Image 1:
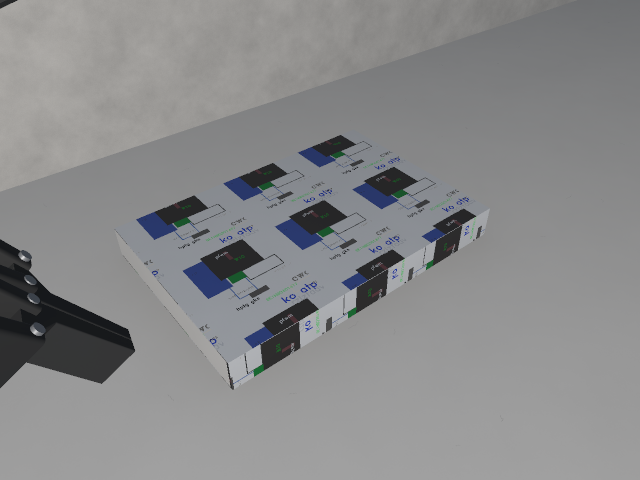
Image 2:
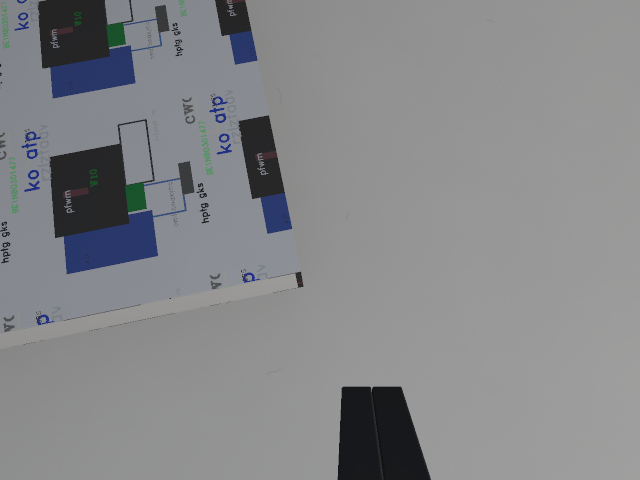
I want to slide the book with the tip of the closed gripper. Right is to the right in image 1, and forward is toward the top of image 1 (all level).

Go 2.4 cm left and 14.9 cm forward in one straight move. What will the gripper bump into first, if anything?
Nothing
